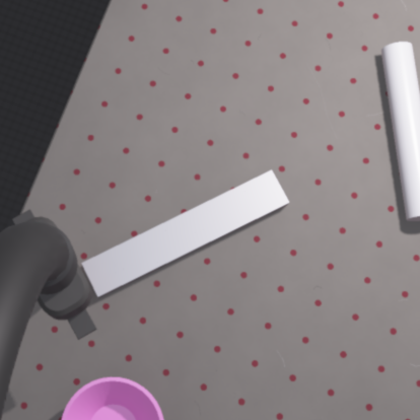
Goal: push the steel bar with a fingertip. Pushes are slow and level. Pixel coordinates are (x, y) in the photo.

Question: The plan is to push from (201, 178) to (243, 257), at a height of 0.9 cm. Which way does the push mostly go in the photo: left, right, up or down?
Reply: down

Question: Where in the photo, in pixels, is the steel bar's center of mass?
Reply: (185, 233)

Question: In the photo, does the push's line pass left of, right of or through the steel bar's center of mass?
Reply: Right of it

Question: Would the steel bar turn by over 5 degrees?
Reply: Yes
